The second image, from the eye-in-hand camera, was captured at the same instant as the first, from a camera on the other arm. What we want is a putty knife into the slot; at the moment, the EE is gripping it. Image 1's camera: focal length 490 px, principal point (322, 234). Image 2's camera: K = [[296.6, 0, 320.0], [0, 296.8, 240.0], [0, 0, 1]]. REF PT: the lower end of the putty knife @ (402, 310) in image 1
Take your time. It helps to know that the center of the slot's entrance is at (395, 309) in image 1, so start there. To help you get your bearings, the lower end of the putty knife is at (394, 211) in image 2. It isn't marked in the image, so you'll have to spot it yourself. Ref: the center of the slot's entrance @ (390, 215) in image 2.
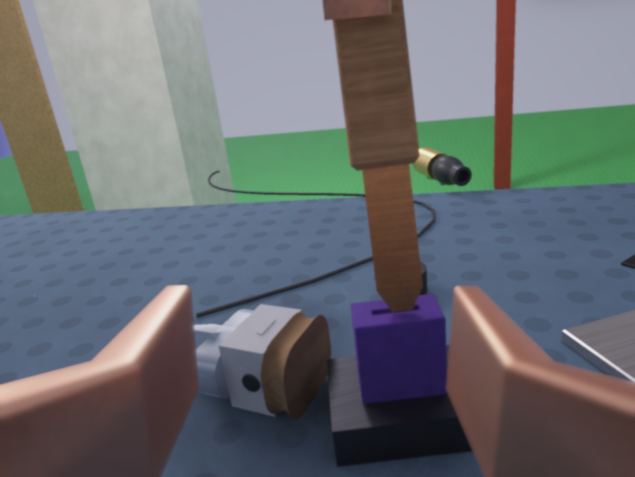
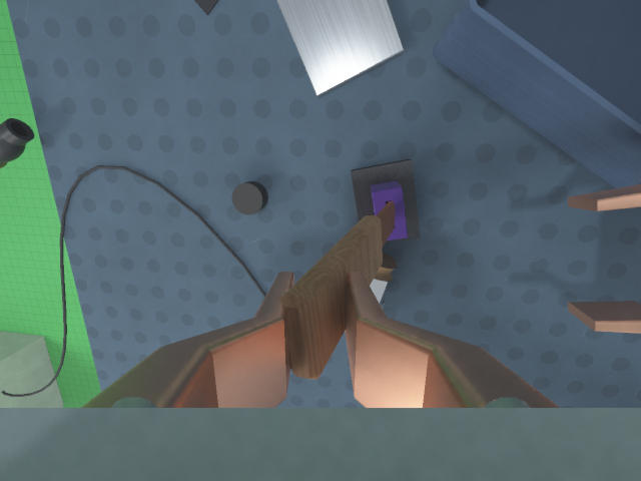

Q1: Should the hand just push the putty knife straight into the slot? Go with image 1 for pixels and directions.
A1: Not yet. Swing the putty knife's rear end 2.9° right and 16.0° closer to the camera, pivoting on its tip. Twist it 5.7° counterclockwise, as seen from its rear end. Move the putty knife 2.2 mm left and 2.1 mm farther from the camera. Then guide it straight in.
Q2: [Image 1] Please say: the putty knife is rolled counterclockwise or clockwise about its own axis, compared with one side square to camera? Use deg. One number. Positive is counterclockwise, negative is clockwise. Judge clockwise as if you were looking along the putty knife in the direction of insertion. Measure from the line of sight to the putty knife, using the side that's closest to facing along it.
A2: +2.0
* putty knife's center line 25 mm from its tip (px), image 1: (393, 239)
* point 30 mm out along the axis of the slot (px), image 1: (390, 231)
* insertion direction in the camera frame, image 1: [0.11, 0.92, 0.37]
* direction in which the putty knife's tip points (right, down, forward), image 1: [0.13, 0.99, 0.09]
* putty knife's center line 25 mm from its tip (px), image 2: (385, 223)
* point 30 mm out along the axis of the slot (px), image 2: (395, 228)
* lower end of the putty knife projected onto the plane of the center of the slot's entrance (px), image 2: (393, 211)
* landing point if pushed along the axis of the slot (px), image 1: (402, 312)
